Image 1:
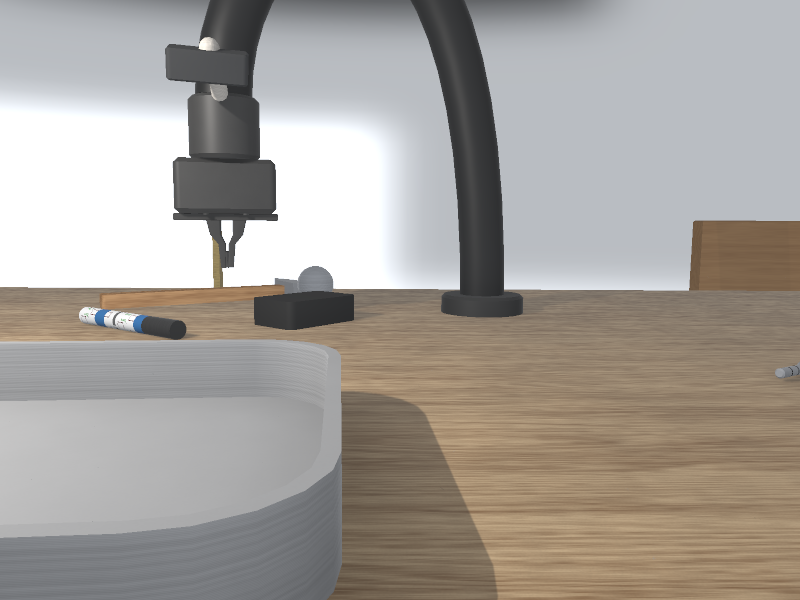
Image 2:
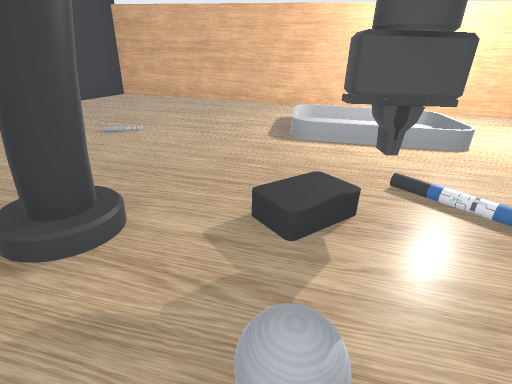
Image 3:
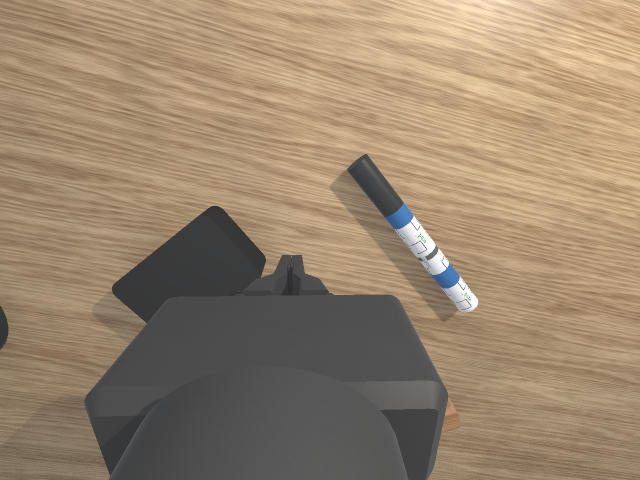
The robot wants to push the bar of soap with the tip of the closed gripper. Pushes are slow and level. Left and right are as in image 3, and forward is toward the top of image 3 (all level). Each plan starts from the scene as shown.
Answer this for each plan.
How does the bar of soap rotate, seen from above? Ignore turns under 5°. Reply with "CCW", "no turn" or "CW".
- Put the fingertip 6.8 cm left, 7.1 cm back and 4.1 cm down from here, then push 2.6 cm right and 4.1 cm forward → CCW
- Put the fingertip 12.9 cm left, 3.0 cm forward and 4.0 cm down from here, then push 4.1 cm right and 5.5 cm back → CCW
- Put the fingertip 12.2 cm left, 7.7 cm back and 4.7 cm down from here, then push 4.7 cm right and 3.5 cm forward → CCW
